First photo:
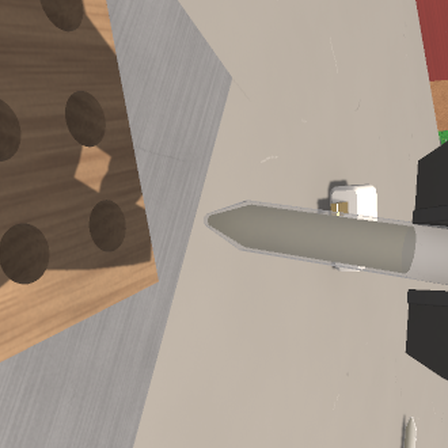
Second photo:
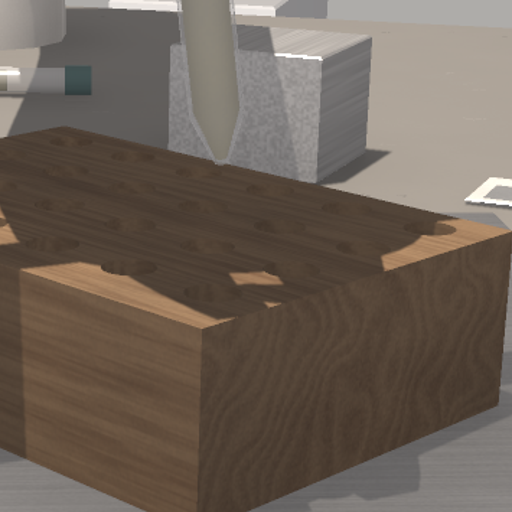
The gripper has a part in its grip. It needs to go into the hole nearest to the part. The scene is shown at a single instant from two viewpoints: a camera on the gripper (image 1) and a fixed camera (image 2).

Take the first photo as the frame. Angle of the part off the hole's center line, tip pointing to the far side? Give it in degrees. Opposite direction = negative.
1

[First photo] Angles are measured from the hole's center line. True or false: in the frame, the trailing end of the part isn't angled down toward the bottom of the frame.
False

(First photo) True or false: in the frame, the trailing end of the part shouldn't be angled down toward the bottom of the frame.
True

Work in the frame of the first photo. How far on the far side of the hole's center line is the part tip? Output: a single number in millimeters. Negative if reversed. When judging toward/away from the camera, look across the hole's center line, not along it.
0.2
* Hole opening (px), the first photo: (108, 225)
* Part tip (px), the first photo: (207, 219)
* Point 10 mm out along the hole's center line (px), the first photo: (151, 225)
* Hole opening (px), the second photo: (213, 292)
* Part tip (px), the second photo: (221, 162)
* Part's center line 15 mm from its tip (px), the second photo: (212, 71)
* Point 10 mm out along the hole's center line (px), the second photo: (214, 234)
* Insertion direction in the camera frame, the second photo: [-0.01, 0.94, 0.33]
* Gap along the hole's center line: 21.8 mm
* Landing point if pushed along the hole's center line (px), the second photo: (217, 292)
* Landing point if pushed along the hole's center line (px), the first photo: (108, 221)

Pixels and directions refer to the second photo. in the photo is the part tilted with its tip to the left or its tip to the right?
right

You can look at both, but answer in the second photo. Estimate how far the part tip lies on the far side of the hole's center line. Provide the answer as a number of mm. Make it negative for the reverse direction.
0.3
